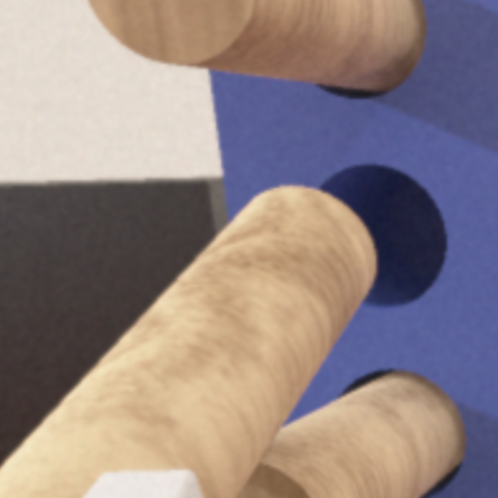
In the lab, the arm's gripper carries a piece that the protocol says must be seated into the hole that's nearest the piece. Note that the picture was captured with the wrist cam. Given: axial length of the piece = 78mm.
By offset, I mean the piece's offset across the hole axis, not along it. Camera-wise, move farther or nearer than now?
Nearer
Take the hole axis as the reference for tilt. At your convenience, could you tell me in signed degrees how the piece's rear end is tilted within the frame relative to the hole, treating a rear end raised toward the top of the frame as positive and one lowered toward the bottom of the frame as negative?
-18°
